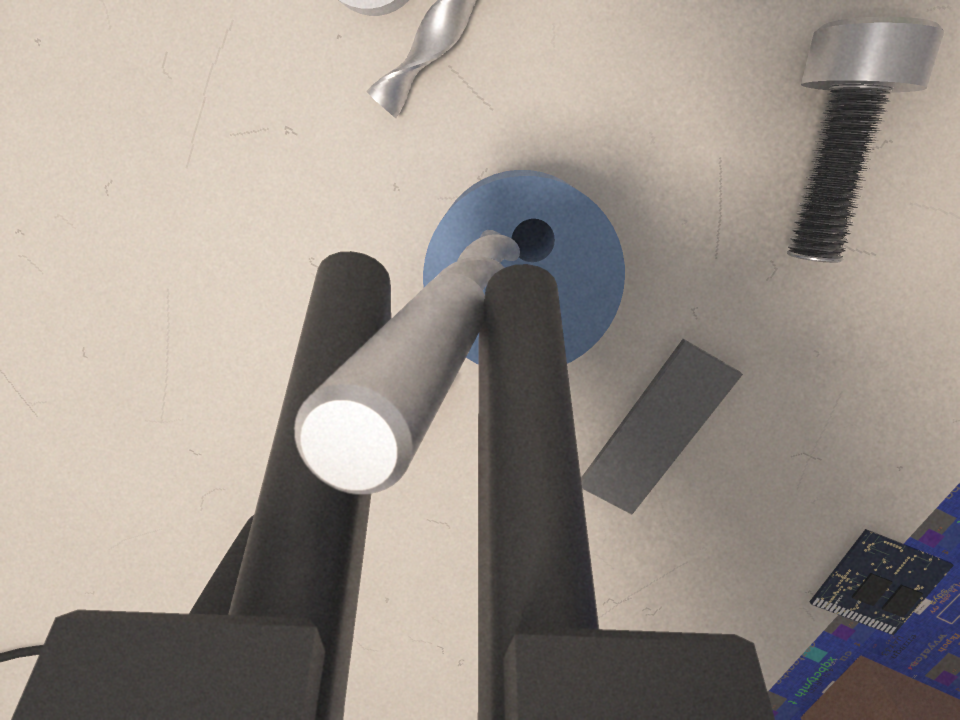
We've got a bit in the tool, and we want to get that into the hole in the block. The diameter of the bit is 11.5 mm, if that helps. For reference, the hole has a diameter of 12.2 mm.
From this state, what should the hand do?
Swing the bit's rear end 7.2 degrees right, pivoting on its leading end. Move the bit 0.9 cm right. Then slide it straight in.
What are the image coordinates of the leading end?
(500,245)
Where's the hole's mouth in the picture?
(532,240)
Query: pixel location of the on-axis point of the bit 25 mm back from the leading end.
(486,263)
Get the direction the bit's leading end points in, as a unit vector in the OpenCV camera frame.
[0.17, -0.34, 0.92]
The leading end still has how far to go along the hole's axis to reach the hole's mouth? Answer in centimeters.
Hard to tell when looking along the axis: about 0.4 to 2.2 cm. A look from the side would help.
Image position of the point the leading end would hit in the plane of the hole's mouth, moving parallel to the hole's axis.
(500,239)
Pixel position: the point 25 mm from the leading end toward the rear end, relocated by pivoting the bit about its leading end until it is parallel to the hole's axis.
(500,263)
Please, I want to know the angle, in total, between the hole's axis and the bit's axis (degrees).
7.2
